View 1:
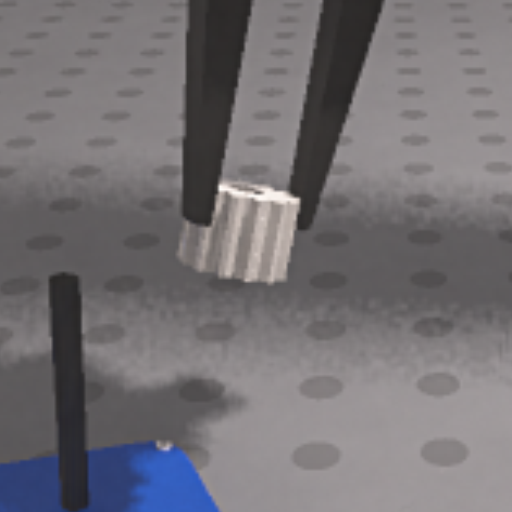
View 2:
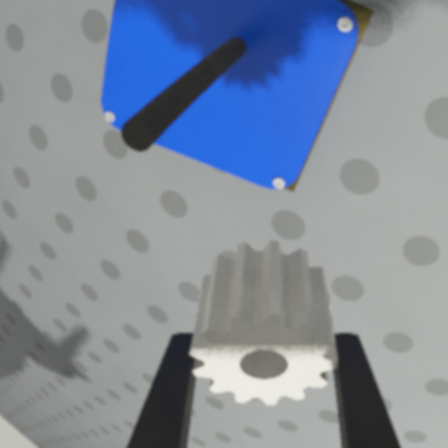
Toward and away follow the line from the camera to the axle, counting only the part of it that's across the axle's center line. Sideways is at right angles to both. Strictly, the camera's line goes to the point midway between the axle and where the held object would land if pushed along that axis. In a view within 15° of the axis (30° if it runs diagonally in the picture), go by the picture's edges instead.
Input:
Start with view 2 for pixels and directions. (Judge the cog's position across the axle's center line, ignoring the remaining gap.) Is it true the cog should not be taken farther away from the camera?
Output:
Yes
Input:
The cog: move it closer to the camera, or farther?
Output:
Closer
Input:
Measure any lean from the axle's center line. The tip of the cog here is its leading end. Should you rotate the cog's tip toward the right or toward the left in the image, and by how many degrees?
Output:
Toward the right, 9°
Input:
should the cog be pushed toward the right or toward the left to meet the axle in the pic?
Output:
toward the left
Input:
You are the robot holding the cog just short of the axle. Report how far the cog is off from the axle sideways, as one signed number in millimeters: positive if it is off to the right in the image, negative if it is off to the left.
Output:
+38.3 mm
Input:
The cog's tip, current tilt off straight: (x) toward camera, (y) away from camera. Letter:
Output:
y
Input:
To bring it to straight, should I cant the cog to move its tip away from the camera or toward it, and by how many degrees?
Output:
Tip toward the camera, 10°
